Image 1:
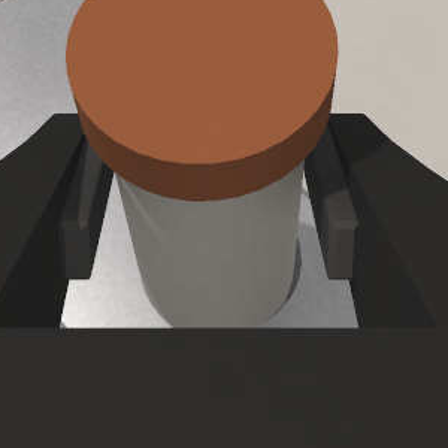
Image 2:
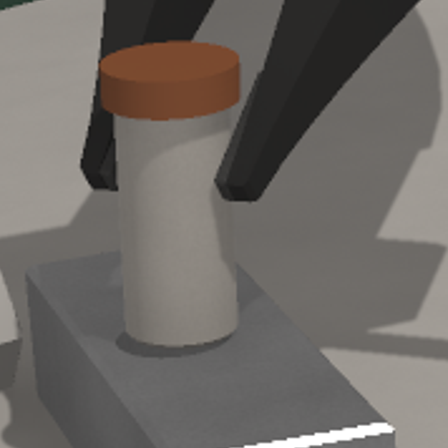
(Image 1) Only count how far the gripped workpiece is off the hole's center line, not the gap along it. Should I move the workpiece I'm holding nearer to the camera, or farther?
I should move it farther.
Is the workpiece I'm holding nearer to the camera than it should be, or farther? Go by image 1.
It's nearer than it should be.
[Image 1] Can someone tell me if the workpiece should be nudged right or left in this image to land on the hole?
It should be nudged right.
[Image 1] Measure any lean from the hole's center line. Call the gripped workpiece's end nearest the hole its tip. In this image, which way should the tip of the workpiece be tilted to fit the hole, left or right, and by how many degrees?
Left, 2 degrees
